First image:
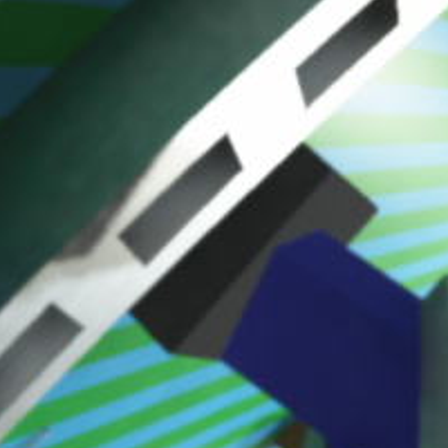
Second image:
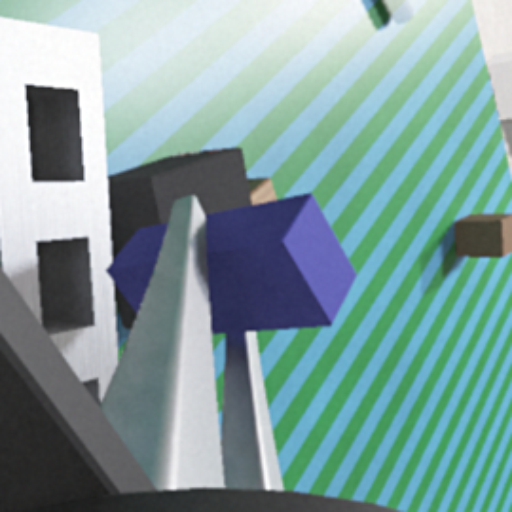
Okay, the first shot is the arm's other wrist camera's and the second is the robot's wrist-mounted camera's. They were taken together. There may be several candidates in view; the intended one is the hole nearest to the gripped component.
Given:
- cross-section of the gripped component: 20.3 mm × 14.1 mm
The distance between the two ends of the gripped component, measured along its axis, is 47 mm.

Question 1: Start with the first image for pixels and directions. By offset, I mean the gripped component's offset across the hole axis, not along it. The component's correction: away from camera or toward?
Toward the camera.
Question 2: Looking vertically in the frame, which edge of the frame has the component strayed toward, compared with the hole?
The bottom edge
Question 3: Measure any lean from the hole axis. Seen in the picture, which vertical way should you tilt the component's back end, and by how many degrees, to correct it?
Down, 8°
